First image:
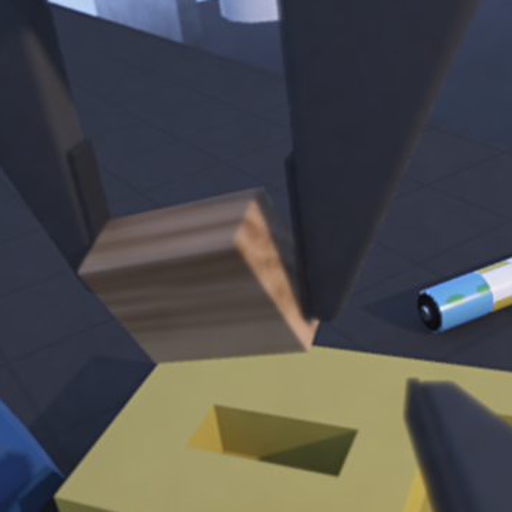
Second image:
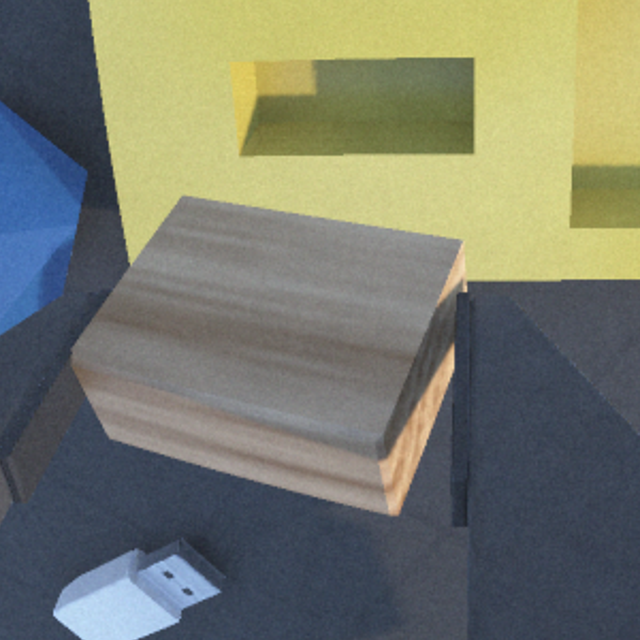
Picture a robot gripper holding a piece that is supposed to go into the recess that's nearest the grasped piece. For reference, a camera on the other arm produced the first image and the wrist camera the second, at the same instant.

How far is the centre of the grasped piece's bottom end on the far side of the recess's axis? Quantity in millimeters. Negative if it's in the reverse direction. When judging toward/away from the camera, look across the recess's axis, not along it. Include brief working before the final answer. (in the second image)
The second image: leading end at (325, 257), recess at (352, 107)
The first image: leading end at (240, 331), recess at (271, 438)
Let g be the gap along the axis, d the offset away from the second image's camera, and s the offset to the right in the second image
s ≈ 2.2 mm
In the second image it looks 13.8 mm out along the axis: 0.35 g + 0.94 d - 0.03 s = 13.8
In the first image it looks 16.4 mm out along the axis: 0.74 g - 0.45 d - 0.5 s = 16.4
Solving: g = 26.6 mm, d = 4.8 mm
Final answer: 4.8

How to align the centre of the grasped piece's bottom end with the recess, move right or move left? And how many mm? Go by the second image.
left, 2.2 mm

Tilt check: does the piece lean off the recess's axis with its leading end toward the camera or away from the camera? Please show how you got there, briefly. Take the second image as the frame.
Leading end at (325, 257)
20 mm back along its center line: (233, 426)
If it were straight, that would be at (288, 385)
The difference has a component of 67.6 px away from the camera
At about 9.96 px/mm, that's 67.6 / 9.96 = 6.8 mm
Its rear end leans asin(6.8 / 20) = 20° that way, so its leading end points toward the camera
Final answer: toward

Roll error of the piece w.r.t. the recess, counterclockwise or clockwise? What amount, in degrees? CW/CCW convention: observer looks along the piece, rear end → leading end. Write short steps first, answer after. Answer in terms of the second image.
Across its leading end, its midline runs from (202, 235) to (462, 281)
Matched to the recess, that would run from (202, 235) to (462, 281)
So it's rolled about 0°
Final answer: 0°

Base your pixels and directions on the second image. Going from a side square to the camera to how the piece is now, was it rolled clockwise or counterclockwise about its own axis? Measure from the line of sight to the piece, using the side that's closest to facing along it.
counterclockwise

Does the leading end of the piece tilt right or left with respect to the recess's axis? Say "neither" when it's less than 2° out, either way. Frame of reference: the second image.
right
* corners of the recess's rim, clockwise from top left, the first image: (213, 404), (358, 429), (338, 477), (185, 446)
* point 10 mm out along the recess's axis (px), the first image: (264, 393)
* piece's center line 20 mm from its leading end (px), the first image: (170, 238)
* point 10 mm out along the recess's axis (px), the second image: (341, 138)
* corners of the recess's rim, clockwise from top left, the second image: (229, 62), (474, 57), (474, 154), (239, 156)
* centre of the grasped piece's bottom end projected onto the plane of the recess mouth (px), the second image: (357, 150)
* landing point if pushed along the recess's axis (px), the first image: (261, 459)

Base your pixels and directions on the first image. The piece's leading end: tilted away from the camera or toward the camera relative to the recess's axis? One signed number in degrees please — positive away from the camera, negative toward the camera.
7

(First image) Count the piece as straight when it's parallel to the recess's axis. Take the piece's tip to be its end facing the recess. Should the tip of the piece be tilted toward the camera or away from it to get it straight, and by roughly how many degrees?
Toward the camera, 7°

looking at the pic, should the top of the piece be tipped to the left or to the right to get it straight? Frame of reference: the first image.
right

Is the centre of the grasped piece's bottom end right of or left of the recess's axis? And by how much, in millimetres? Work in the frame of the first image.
left, 2.2 mm

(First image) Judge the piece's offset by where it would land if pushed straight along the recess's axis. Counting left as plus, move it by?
-2.2 mm
